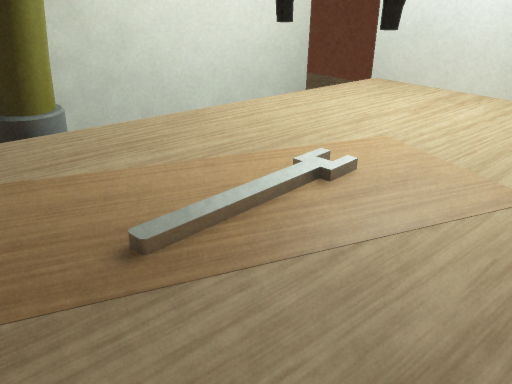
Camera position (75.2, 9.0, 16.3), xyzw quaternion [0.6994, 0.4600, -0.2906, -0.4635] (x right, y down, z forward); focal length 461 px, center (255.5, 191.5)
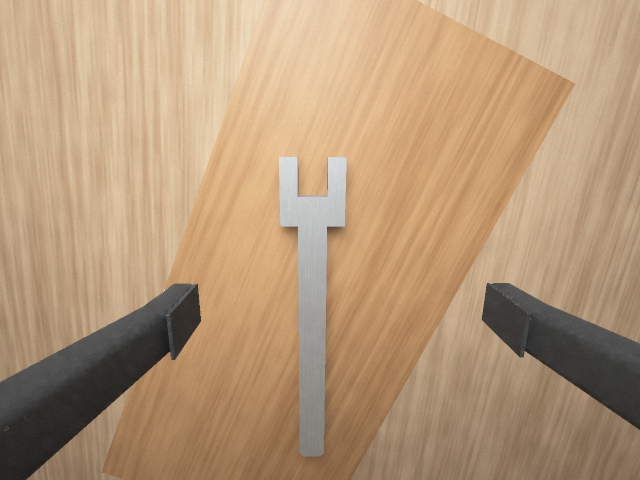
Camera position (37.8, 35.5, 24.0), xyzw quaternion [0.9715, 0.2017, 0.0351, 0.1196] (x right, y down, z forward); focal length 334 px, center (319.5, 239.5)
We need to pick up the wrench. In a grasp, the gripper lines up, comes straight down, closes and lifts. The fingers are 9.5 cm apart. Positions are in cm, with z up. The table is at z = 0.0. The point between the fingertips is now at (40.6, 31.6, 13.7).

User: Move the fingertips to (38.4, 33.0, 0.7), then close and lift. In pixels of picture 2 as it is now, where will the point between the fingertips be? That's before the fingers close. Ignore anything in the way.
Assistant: (307, 193)

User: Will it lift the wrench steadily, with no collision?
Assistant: No.
